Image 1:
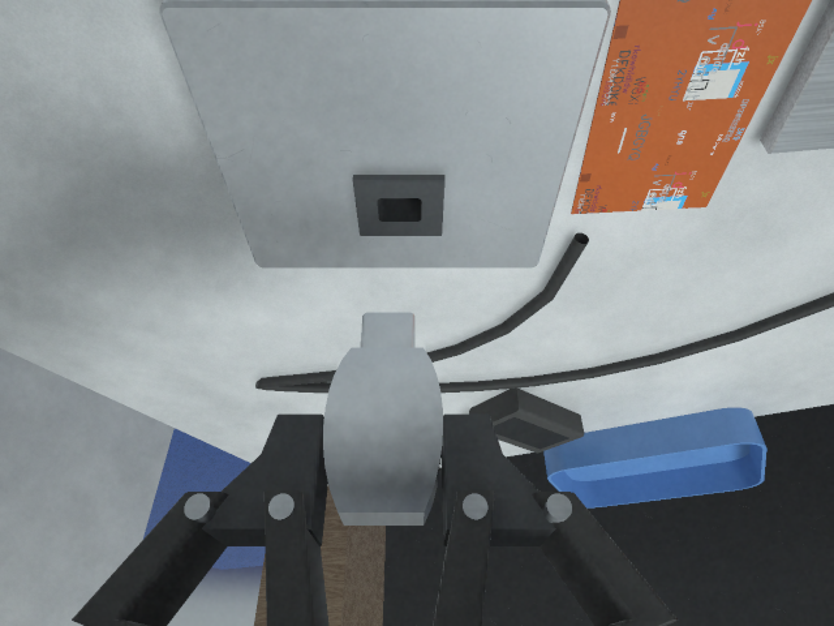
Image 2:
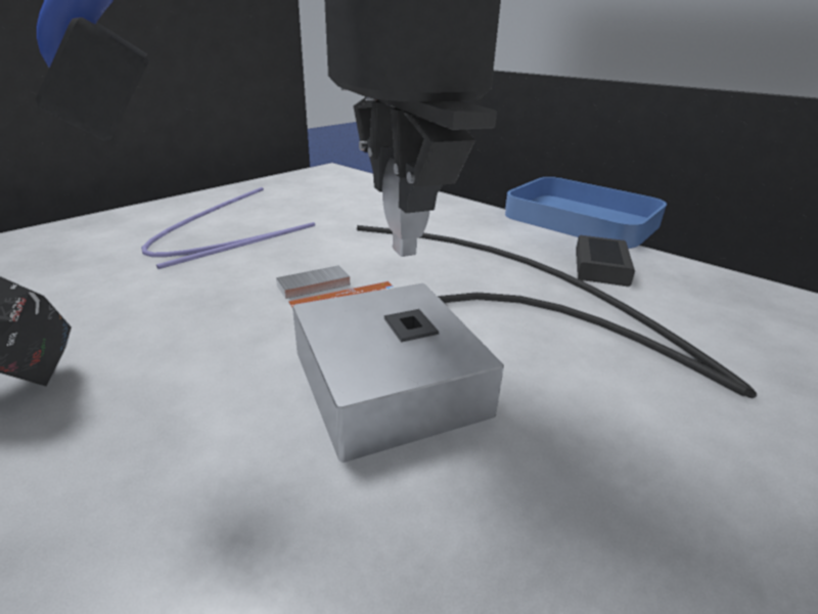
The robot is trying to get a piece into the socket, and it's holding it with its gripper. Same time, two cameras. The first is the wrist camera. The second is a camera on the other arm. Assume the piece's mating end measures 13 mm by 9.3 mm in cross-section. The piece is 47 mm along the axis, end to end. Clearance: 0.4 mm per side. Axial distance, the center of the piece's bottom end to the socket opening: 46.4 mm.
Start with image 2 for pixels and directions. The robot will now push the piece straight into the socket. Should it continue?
No. Shift the piece 5.0 mm right and 3.9 mm to the far side. Then guide it straight in.
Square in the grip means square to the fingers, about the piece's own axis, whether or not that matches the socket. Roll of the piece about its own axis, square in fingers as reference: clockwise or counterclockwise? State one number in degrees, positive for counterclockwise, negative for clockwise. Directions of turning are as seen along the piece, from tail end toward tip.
0
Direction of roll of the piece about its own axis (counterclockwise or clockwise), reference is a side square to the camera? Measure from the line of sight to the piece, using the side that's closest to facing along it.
Counterclockwise
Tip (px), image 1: (389, 322)
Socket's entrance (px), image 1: (399, 210)
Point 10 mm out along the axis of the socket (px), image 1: (399, 233)
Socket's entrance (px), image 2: (410, 322)
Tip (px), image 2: (404, 251)
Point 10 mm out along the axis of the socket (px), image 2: (411, 307)
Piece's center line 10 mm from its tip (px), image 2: (404, 233)
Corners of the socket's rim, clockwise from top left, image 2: (398, 318), (414, 315), (423, 326), (407, 330)
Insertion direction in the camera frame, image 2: [-0.03, 0.87, 0.50]
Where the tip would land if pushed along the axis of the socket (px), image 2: (402, 325)
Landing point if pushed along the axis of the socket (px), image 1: (394, 195)
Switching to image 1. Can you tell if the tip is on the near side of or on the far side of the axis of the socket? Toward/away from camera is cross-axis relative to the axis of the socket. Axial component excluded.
Near side
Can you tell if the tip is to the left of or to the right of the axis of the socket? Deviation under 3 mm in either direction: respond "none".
none
